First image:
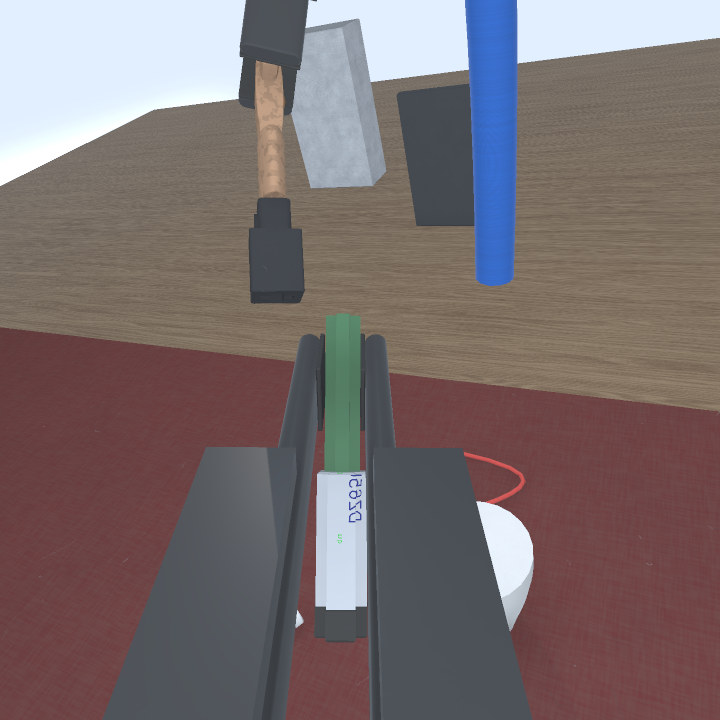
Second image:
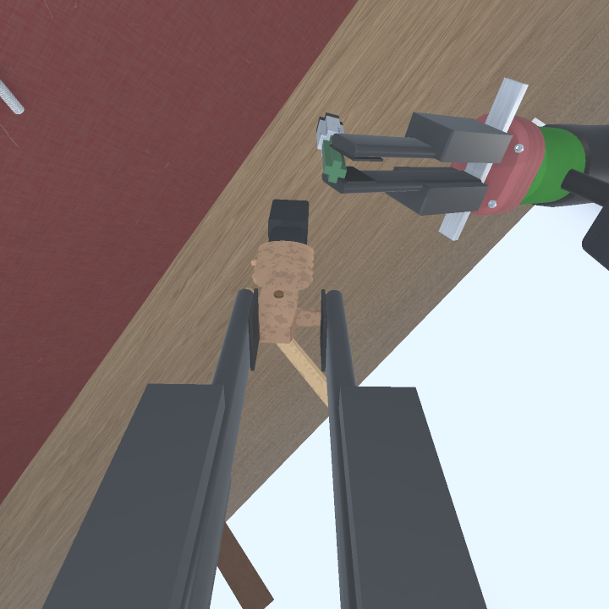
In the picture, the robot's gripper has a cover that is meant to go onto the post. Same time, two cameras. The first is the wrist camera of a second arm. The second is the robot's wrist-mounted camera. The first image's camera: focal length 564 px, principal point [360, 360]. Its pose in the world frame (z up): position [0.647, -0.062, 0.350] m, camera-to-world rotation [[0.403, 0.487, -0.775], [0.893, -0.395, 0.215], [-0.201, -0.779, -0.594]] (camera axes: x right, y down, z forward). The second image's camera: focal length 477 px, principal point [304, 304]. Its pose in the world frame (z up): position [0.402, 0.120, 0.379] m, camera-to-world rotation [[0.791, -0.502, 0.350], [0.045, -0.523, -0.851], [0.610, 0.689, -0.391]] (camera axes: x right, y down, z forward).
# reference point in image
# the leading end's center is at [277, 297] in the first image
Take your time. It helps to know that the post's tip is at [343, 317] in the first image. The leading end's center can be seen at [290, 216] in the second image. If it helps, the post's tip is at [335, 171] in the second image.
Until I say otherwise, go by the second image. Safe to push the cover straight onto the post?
No. Tilt the cover's tail end 3° closer to the camera, pivoting on its leading end. Turn it 11° clockwise, as seen from its tail end. Shift the cover 19.8 mm right and 16.8 mm closer to the camera. Then push it straight on.
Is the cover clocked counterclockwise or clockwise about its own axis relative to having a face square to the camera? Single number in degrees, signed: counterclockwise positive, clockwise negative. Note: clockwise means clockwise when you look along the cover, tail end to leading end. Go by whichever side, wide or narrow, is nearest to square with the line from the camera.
6
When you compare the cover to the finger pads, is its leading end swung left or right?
right
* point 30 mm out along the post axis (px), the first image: [344, 215]
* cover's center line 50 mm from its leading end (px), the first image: [270, 147]
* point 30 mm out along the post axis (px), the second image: [338, 196]
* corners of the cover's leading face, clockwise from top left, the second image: [272, 198], [309, 200], [307, 233], [272, 231]
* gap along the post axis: 9.1 mm
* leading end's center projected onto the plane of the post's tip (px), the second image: [291, 208]
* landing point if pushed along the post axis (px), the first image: [276, 326]
